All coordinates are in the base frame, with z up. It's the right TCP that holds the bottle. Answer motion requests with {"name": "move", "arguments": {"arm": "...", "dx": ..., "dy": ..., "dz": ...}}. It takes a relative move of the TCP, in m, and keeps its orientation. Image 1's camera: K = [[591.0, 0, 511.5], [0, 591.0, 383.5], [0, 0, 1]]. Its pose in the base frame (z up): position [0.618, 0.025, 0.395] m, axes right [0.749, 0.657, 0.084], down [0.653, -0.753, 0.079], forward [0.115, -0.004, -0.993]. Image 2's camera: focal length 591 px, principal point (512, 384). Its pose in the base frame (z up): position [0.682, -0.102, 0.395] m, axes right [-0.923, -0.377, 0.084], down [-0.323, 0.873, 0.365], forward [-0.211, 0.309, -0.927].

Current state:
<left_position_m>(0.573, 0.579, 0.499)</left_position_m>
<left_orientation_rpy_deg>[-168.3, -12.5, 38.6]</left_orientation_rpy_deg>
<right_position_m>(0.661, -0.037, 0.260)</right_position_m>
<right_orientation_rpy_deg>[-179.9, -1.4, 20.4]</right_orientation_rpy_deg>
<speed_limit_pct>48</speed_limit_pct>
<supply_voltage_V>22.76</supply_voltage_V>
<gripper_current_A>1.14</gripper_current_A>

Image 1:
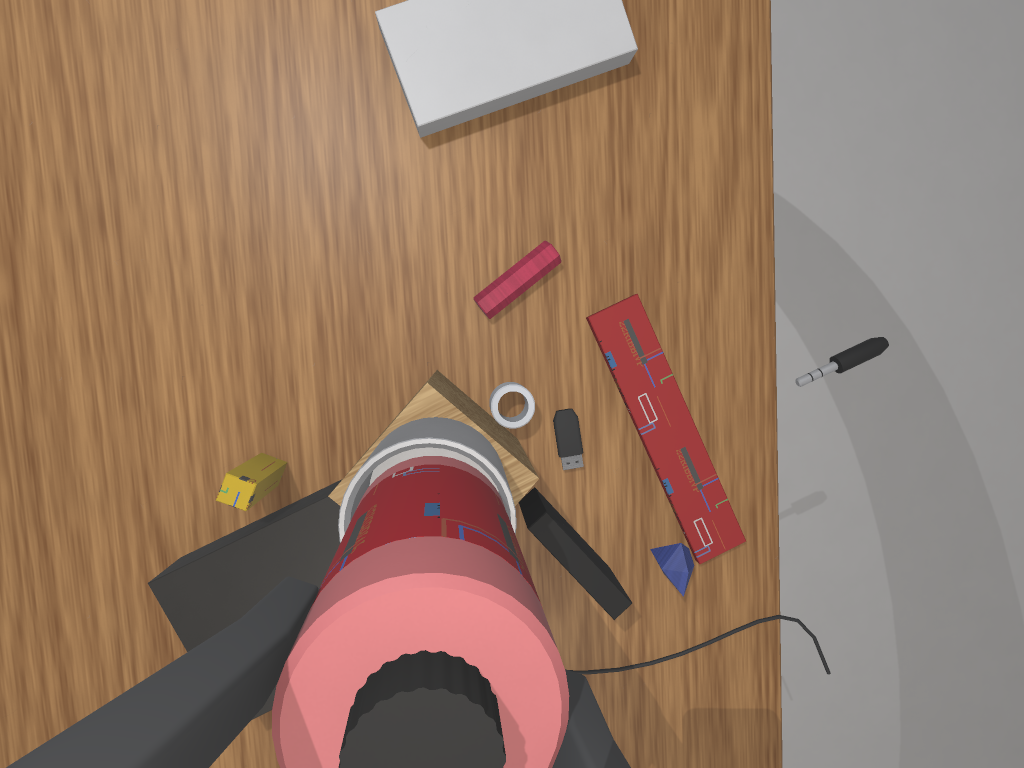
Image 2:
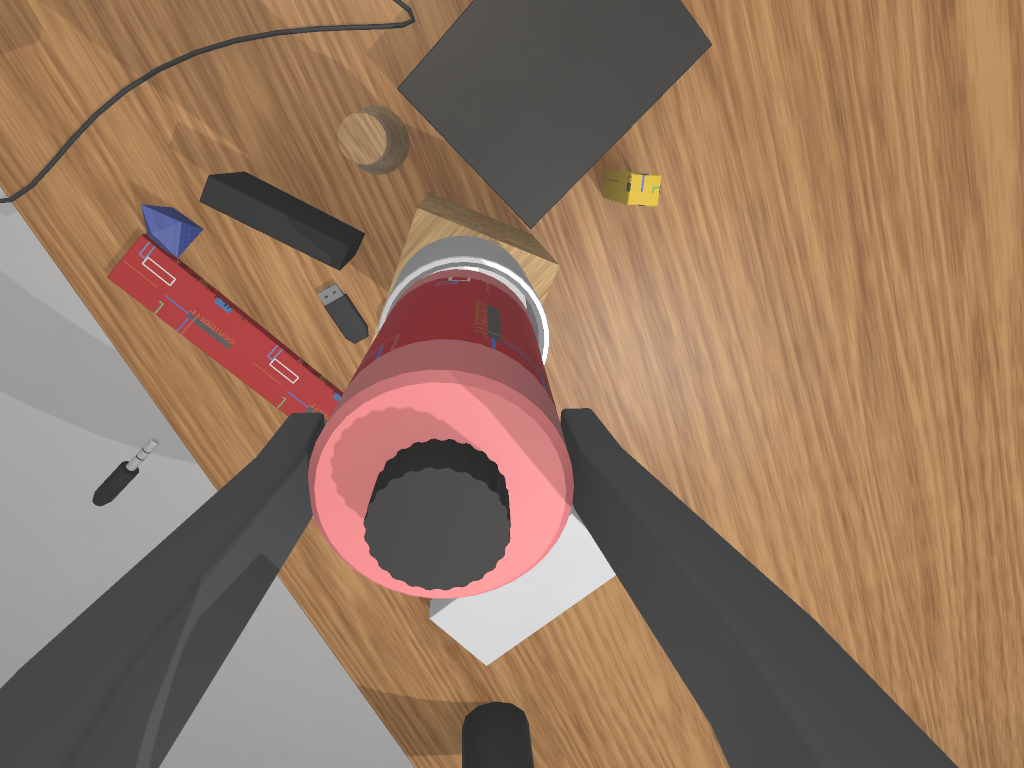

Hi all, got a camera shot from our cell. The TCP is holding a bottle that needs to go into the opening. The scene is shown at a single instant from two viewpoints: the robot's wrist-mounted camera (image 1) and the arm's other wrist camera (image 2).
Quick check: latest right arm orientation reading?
[-179.9, -1.4, 20.4]
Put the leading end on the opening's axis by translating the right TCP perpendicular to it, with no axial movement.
{"name": "move", "arguments": {"arm": "right", "dx": -0.002, "dy": 0.000, "dz": 0.000}}
